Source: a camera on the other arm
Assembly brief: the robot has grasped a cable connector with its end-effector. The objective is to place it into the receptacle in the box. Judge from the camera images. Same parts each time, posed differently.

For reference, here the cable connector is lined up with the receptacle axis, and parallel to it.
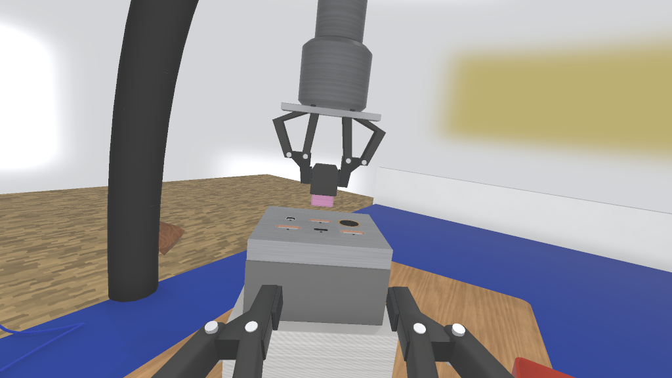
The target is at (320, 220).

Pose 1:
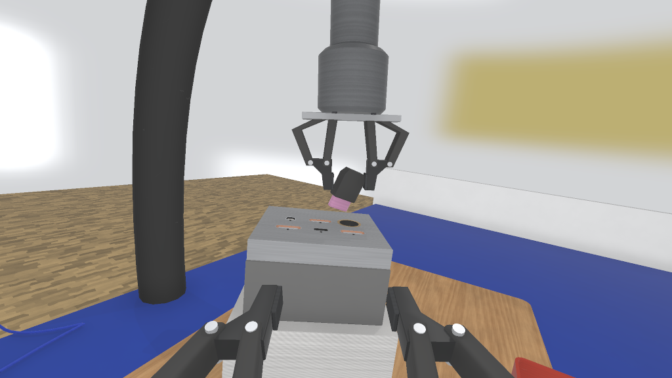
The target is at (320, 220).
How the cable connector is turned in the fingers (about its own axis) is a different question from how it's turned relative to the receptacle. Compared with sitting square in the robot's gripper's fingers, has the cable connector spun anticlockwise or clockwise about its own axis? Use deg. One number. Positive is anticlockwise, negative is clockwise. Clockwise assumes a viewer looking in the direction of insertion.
+25
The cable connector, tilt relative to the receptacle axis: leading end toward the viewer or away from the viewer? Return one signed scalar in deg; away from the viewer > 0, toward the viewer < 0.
-1
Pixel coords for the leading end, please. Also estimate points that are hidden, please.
(337, 208)
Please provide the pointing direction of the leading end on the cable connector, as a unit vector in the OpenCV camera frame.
[-0.43, 0.89, 0.15]
